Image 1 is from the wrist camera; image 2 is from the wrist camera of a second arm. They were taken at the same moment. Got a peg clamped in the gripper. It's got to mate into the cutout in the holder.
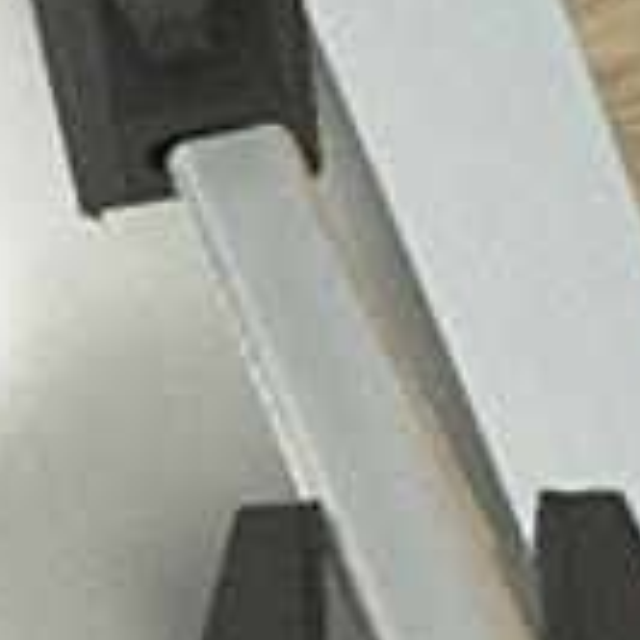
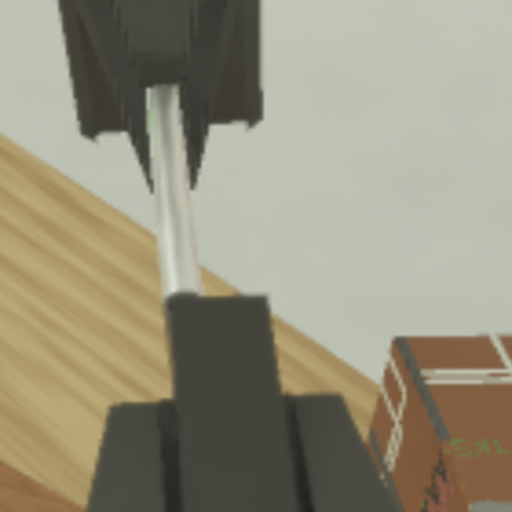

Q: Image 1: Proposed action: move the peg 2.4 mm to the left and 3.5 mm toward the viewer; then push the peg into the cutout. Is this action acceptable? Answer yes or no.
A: No. That move goes the wrong way. Swing the peg's rear end 8° to the left, pivoting on its tip. Turn it 3° anticlockwise, as seen from its rear end. Move the peg 2.4 mm to the left and 3.5 mm away from the viewer. Then guide it straight in.
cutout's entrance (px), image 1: [207, 149]
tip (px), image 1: [229, 152]
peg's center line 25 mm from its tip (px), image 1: [293, 292]
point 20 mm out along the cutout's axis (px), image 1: [228, 260]
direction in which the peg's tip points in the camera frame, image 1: [-0.30, -0.68, 0.67]
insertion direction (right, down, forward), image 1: [-0.16, -0.71, 0.68]
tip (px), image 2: [186, 334]
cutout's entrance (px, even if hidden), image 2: [217, 355]
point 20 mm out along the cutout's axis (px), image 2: [206, 243]
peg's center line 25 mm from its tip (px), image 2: [175, 224]
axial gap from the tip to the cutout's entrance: 5.9 mm
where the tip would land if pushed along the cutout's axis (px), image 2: [188, 369]
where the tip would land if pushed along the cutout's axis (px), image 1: [223, 121]
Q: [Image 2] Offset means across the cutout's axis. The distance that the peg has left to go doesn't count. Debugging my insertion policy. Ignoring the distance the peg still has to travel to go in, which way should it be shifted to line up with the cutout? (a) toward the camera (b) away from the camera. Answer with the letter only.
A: a
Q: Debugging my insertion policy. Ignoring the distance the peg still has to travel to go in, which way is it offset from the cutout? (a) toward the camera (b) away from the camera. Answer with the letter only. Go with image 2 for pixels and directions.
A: b
